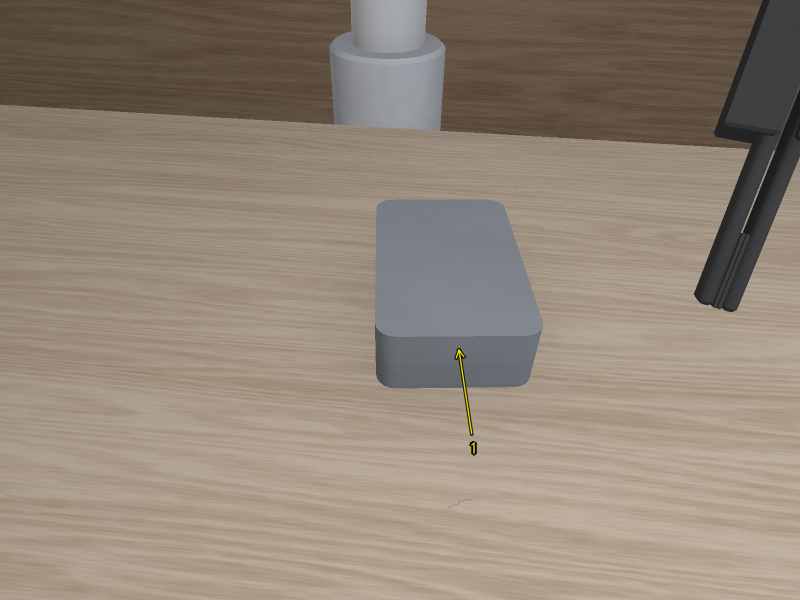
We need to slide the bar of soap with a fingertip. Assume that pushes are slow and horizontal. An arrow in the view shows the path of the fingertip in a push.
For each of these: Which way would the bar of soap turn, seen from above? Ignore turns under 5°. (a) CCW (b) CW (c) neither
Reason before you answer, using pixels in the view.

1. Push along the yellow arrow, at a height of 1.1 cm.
Center of mass: (446, 283)
Path: (471, 434) to (458, 349)
Looking along the push, its line passes 0.1 cm right of the center of mass.
That leaves almost no lever to turn it.
Answer: c
